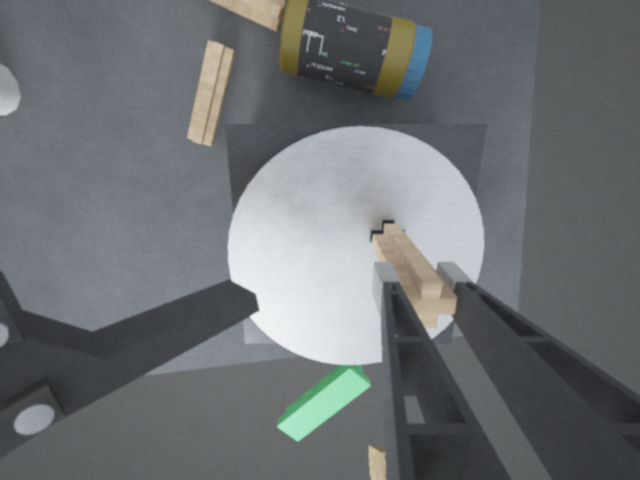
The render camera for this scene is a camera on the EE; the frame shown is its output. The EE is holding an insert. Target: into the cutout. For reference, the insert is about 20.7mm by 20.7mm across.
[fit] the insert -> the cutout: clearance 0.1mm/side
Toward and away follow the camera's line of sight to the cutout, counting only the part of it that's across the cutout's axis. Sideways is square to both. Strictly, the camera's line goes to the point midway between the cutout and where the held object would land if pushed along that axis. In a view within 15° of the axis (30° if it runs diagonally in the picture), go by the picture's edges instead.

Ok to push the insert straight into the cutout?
Yes. It's lined up and straight, so guide it straight in.
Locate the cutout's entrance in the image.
(387, 236)
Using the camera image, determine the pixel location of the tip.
(389, 239)
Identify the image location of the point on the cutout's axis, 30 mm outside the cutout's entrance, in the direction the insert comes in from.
(398, 254)
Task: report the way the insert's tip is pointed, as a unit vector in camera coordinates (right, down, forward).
[-0.01, -0.35, 0.94]
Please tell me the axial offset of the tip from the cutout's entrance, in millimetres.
6.5 mm
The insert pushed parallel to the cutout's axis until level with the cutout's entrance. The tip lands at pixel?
(387, 236)
